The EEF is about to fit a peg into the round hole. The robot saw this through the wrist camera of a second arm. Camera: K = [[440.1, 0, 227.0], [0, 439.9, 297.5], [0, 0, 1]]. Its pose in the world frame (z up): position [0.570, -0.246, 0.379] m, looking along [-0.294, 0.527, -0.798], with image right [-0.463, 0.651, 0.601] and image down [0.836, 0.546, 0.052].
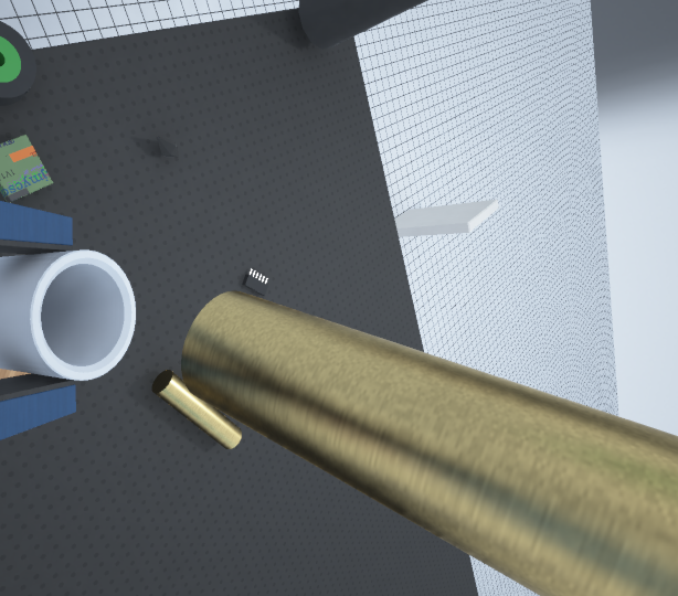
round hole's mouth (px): [90, 315]
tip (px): [223, 345]
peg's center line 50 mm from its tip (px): [451, 447]
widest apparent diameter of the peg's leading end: 114 px
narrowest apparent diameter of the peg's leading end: 69 px
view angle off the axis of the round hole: 40 deg
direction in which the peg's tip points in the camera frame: [-0.73, -0.26, 0.63]
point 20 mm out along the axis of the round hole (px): [140, 316]
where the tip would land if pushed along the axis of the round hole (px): [82, 335]

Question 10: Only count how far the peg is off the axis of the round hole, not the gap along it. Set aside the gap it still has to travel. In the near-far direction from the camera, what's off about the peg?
It's too near the camera.

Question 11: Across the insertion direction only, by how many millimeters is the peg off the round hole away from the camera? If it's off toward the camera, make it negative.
-2.3 mm

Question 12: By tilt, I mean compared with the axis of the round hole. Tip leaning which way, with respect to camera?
Away from the camera.

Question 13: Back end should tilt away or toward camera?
away

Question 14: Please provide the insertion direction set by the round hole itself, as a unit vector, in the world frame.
[0.23, -0.27, -0.94]

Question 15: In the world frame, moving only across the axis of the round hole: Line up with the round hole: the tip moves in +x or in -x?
-x

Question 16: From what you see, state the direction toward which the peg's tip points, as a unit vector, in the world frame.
[-0.06, -0.29, -0.96]
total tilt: 17 deg
